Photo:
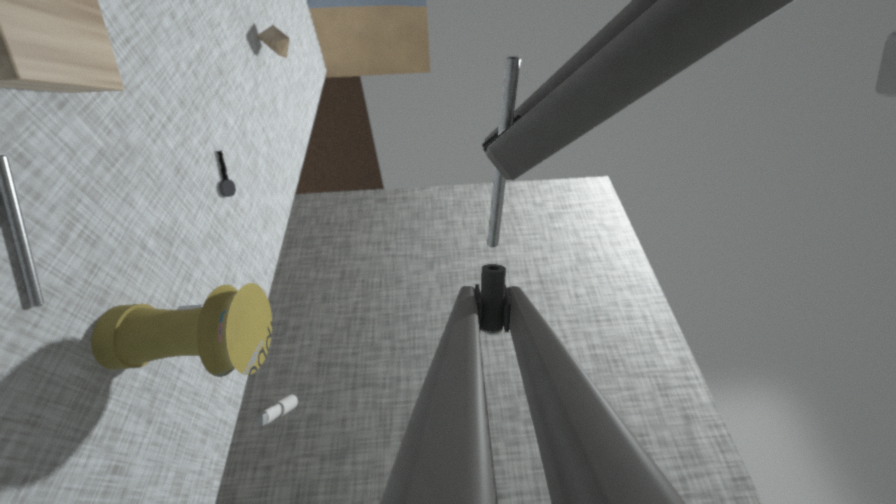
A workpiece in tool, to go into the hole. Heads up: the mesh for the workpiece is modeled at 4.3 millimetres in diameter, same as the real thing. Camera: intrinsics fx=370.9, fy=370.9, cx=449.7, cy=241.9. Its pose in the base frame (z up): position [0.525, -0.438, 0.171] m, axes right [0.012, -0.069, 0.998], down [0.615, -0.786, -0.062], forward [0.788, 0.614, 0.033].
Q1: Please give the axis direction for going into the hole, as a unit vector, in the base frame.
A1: [0.81, -0.58, -0.05]
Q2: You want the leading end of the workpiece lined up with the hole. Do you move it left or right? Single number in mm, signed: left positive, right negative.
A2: -1
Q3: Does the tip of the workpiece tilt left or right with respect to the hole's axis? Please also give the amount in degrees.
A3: Left, 4°
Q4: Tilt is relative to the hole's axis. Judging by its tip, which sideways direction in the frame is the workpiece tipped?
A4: Left
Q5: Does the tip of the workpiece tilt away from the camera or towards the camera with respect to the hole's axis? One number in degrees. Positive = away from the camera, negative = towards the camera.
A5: 10
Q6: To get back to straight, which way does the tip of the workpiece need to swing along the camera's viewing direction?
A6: Toward the camera
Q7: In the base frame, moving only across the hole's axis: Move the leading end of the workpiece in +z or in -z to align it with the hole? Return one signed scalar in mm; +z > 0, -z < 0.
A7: 1
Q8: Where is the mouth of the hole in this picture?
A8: x=493, y=268
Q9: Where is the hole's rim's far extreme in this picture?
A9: x=493, y=266
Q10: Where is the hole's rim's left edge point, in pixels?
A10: x=487, y=267
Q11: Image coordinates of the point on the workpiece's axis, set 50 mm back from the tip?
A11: x=508, y=99
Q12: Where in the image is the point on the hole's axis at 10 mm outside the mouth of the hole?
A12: x=494, y=242
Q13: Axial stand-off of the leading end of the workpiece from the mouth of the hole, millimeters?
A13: 9 mm
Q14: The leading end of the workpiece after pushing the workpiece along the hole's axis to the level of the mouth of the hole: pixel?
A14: x=491, y=268
